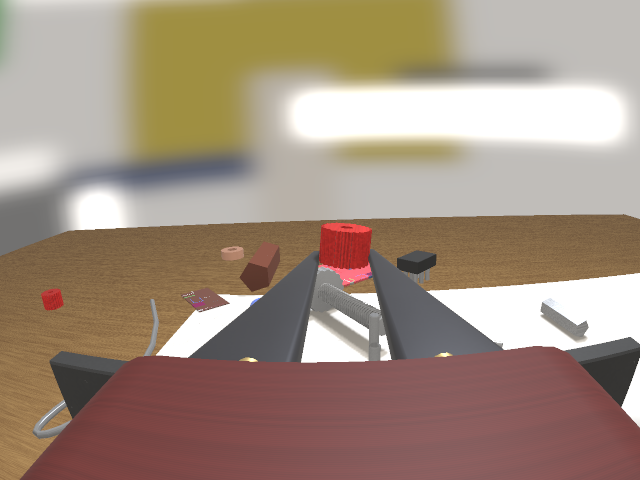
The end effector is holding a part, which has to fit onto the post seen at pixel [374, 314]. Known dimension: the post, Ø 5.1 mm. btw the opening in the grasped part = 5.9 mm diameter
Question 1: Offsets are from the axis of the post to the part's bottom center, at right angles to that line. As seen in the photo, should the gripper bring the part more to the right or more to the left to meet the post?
It should bring it more to the right.
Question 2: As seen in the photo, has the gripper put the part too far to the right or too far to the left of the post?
It has put it too far to the left.
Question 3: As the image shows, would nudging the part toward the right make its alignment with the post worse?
No
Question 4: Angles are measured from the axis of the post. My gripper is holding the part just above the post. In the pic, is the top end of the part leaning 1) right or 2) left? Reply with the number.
1
